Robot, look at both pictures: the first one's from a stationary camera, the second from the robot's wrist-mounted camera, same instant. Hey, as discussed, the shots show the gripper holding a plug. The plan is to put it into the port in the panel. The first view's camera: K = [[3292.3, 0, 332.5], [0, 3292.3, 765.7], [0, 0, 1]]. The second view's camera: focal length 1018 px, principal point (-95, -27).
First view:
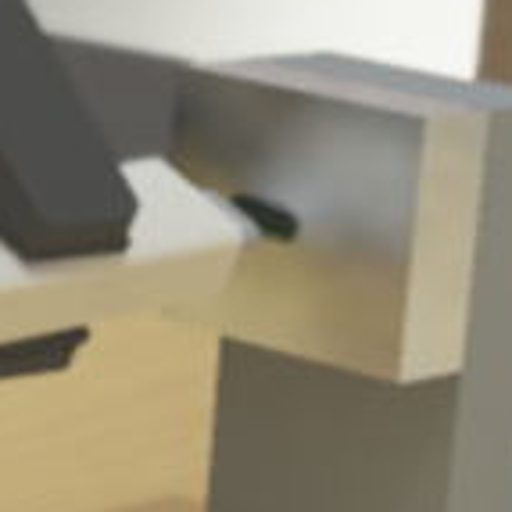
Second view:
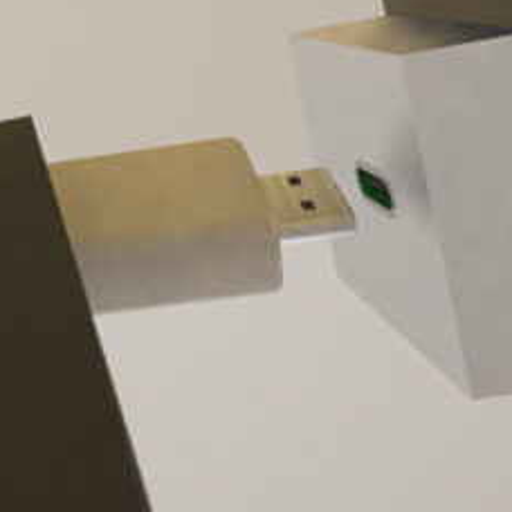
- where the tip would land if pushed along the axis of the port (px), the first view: (253, 215)
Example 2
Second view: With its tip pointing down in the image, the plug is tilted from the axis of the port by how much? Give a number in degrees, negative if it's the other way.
1.8
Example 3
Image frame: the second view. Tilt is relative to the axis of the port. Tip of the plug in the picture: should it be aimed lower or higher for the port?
higher
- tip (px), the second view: (340, 199)
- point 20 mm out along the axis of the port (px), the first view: (133, 237)
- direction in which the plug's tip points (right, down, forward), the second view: [0.98, -0.17, -0.12]
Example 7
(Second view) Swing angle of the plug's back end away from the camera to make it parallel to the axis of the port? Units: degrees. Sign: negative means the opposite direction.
-0.3
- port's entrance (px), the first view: (263, 218)
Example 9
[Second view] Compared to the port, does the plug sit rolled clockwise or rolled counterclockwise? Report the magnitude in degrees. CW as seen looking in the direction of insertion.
clockwise, 23.5 deg
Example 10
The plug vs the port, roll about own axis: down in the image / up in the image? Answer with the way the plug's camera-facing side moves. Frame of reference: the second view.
down
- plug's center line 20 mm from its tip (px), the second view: (113, 230)
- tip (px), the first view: (231, 218)
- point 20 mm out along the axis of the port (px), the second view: (151, 226)
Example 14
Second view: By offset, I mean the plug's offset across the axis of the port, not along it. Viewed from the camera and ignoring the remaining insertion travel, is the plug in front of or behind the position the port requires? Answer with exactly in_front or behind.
in_front
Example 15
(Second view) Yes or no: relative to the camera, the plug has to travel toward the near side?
No
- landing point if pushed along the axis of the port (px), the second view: (380, 192)
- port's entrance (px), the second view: (374, 188)
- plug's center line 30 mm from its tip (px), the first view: (31, 257)
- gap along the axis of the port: 3 mm
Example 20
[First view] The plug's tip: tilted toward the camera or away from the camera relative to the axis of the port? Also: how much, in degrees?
away, 0.3 deg
